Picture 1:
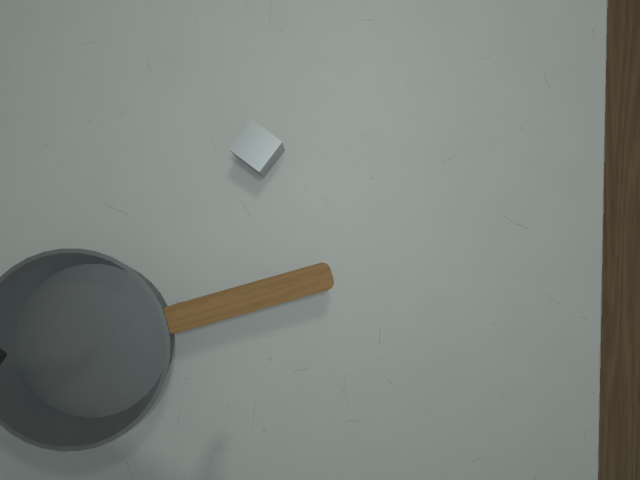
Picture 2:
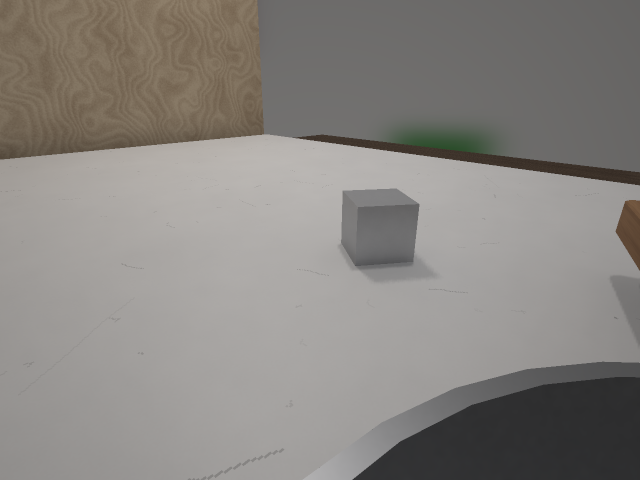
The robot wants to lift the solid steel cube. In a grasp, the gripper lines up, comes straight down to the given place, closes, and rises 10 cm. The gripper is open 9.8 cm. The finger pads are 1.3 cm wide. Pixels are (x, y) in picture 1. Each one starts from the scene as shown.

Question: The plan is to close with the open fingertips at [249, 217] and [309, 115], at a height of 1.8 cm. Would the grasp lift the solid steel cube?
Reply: No

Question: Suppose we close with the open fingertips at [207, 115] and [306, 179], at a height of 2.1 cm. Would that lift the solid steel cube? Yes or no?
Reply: Yes

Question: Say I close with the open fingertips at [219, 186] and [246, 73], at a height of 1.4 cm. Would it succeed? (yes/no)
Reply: no

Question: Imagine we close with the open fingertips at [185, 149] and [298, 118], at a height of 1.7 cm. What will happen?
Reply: It slips out as the fingers close.

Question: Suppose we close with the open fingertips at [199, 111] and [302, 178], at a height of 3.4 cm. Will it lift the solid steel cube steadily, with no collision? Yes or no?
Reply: No
